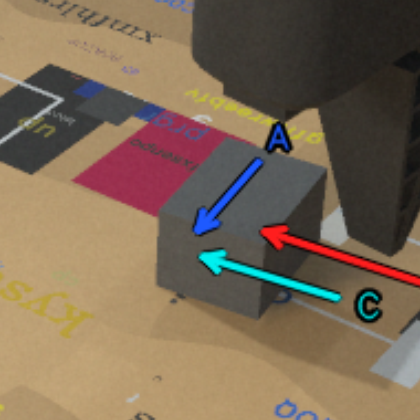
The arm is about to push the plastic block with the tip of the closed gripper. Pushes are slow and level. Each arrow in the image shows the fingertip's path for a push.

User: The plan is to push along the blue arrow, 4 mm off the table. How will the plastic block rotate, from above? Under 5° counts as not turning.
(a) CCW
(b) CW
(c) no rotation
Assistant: a
